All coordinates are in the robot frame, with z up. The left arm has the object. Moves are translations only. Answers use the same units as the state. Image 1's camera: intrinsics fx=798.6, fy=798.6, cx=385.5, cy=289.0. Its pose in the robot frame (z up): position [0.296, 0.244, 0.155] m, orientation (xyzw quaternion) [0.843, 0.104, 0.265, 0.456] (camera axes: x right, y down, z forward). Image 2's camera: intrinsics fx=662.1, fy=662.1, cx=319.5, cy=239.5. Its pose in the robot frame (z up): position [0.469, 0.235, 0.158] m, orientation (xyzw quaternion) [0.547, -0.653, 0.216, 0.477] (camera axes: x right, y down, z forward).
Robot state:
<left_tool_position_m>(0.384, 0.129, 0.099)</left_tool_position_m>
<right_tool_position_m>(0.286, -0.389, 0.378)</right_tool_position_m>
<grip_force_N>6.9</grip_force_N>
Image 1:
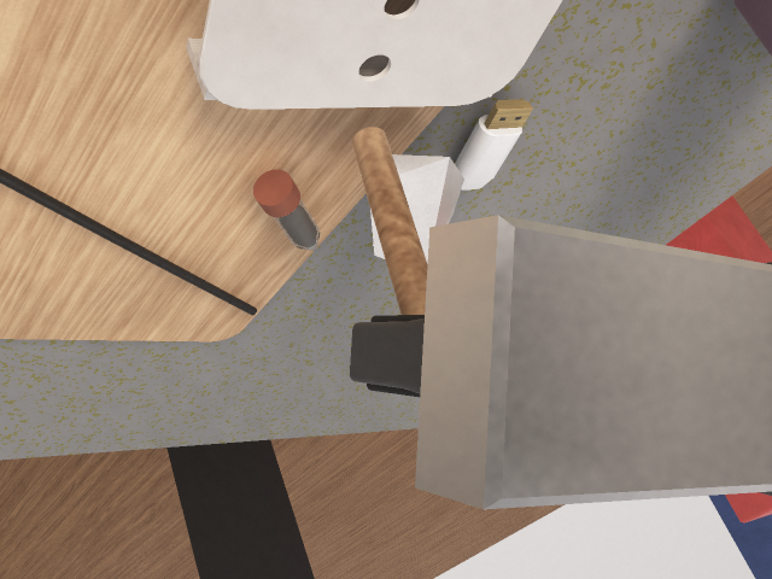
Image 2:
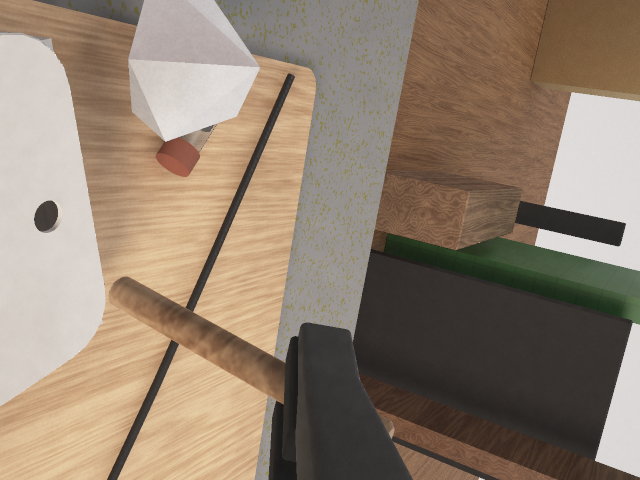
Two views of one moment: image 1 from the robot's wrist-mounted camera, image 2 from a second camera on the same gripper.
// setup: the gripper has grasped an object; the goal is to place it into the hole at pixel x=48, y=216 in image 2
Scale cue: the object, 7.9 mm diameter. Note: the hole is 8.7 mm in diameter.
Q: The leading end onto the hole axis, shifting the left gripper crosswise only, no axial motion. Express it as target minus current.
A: (0.013, -0.001, 0.000)

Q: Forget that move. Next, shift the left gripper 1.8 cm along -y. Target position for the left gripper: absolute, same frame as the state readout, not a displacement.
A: (0.384, 0.111, 0.099)
